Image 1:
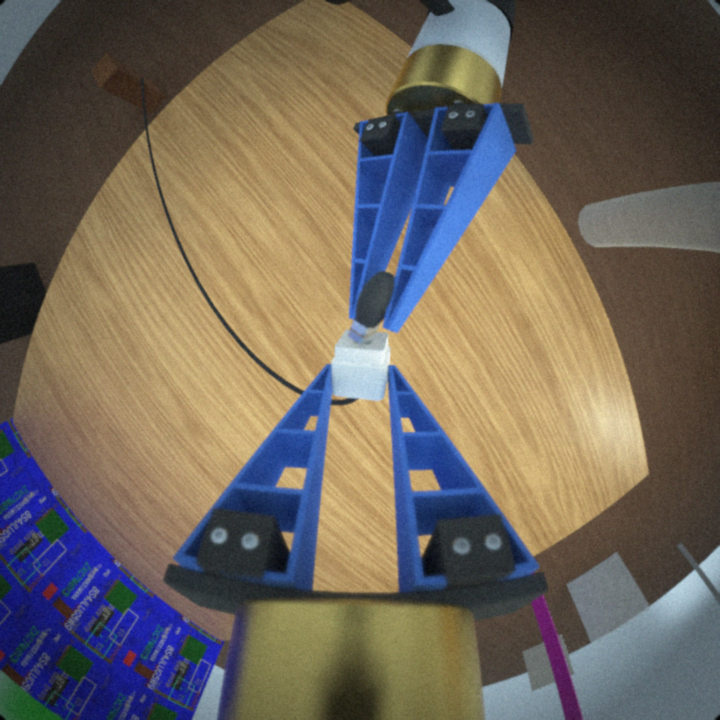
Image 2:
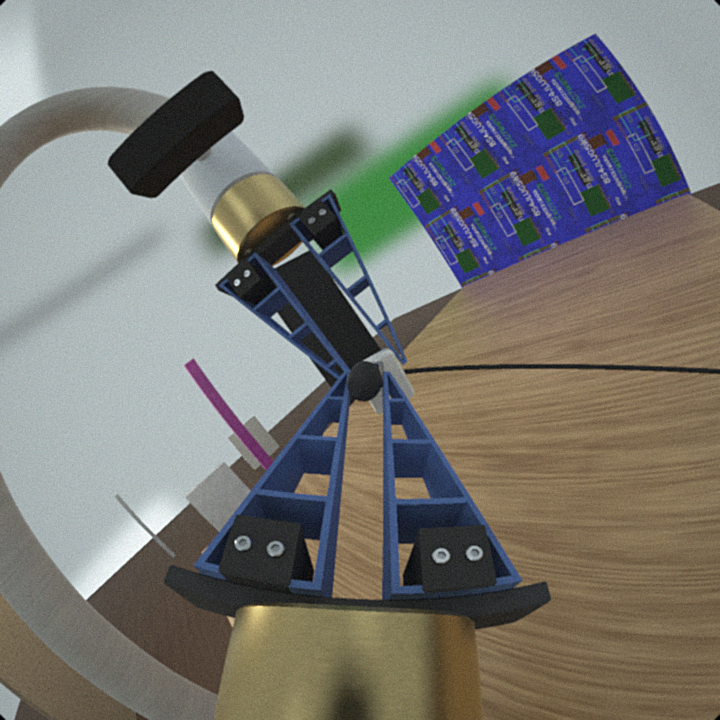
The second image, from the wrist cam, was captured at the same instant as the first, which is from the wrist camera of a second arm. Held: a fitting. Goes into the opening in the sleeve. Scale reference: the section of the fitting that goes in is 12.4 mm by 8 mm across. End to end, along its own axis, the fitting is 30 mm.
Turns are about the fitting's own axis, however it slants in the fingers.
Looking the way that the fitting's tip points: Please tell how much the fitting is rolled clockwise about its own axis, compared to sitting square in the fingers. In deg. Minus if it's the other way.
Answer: -11
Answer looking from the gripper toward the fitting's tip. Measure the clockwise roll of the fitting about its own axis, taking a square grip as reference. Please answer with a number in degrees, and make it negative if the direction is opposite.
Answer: -11
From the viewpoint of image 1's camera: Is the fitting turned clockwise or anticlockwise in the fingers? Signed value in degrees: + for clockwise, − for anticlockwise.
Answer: -11
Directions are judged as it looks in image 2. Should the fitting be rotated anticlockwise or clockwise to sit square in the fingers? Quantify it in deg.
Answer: 11° clockwise
